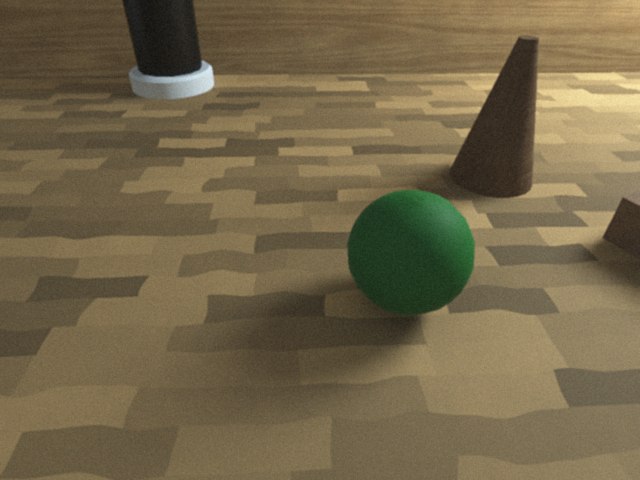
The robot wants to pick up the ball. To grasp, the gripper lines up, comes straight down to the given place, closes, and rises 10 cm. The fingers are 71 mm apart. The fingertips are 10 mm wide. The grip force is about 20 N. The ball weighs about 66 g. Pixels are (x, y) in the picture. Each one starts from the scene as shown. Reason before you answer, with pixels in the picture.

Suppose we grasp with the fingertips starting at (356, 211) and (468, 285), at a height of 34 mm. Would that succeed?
Way in: clear.
The fingers overlap it by 26 mm from their tips.
Width at the pads: 57 mm
Once gripped, the pads press on it about 10° from head-on.
Weight: about 66 g
Center of mass: (409, 252), 1 mm horizontally from the middle of where it's gripped
The pads can hold that.
Answer: Yes.

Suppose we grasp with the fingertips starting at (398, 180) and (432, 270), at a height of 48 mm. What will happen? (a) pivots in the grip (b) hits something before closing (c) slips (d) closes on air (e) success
Way in: clear.
The fingers overlap it by 11 mm from their tips.
They meet a corner or a slope.
That's too steep for friction to hold.
Answer: c
